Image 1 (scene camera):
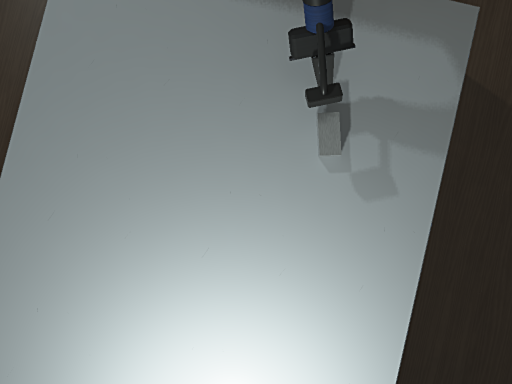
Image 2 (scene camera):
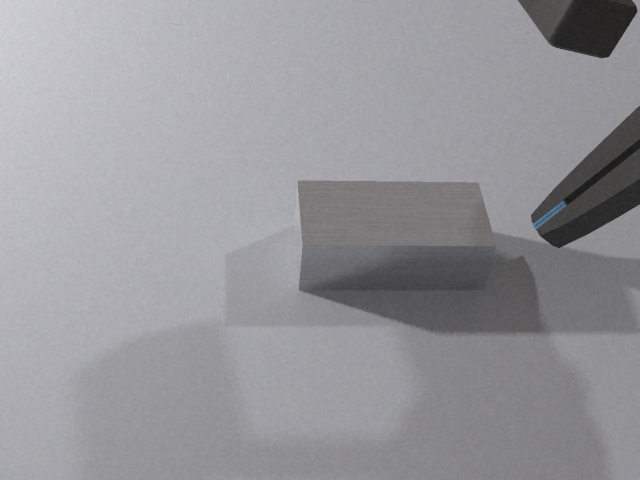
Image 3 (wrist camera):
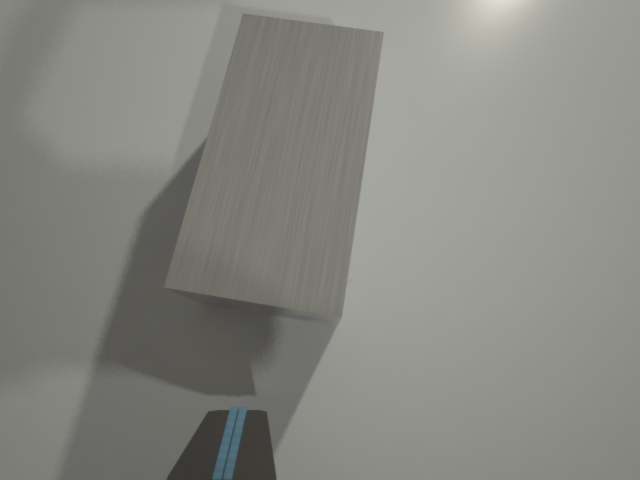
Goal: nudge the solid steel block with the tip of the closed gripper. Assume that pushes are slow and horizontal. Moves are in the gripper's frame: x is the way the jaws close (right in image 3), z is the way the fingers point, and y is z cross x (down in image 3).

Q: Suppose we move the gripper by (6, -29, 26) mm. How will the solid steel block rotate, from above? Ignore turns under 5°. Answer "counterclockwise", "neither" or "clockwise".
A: neither

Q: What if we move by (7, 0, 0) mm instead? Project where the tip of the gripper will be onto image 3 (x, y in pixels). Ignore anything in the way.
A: (269, 426)
